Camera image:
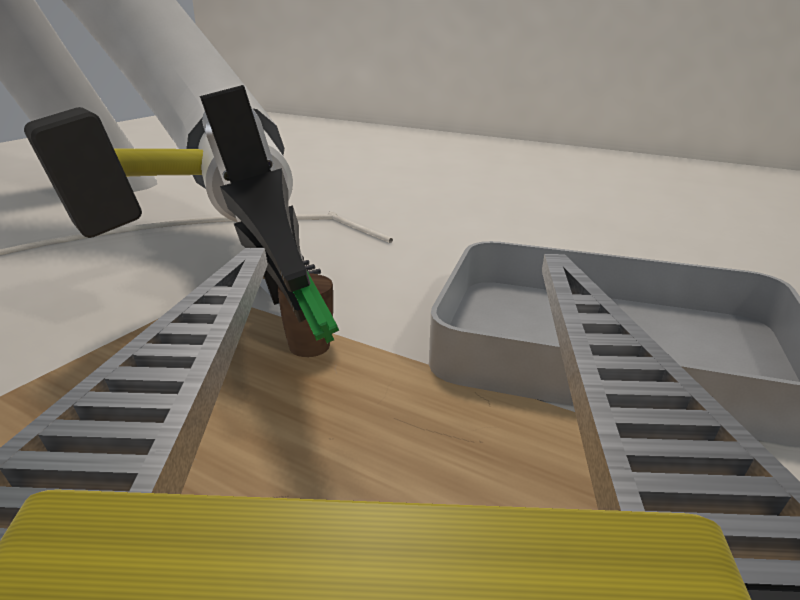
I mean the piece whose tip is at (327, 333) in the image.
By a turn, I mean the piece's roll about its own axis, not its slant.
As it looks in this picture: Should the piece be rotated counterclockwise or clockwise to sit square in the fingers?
Clockwise
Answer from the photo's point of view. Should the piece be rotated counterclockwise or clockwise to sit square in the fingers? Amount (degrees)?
Clockwise, 5°
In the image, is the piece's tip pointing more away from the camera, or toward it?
Toward
